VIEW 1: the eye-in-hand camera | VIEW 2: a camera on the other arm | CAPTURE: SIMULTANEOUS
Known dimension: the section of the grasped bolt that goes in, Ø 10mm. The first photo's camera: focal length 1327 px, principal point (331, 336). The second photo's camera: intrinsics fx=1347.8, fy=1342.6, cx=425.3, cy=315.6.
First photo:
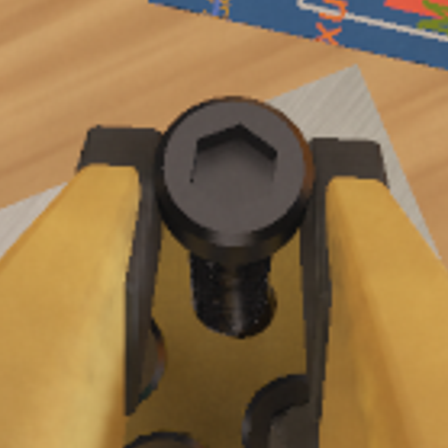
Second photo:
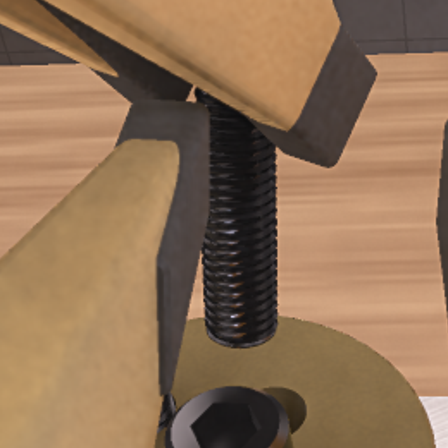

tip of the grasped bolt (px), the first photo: (228, 300)
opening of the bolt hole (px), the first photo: (241, 303)
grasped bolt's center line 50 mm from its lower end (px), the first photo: (234, 168)
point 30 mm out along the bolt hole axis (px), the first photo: (243, 294)
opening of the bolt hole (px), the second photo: (271, 413)
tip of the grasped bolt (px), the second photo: (241, 329)
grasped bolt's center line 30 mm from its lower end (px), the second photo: (236, 131)
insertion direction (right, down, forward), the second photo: [0.06, 0.70, 0.71]
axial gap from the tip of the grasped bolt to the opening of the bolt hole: 17 mm
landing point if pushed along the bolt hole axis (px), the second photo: (259, 410)
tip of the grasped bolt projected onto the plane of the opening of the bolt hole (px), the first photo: (228, 304)

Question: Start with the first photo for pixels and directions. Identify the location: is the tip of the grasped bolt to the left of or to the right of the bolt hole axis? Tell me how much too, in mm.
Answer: left, 2 mm

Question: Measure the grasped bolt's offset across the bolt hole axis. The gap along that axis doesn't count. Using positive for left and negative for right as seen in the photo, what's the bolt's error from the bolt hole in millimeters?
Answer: +2 mm

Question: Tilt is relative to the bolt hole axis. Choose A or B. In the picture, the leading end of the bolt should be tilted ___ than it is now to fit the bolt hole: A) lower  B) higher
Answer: B

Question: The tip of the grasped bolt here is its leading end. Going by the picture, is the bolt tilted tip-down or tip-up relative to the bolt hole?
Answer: tip-down

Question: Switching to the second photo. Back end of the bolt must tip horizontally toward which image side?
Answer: Left

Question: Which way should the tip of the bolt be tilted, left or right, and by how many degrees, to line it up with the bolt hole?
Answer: Right, 8.8 degrees
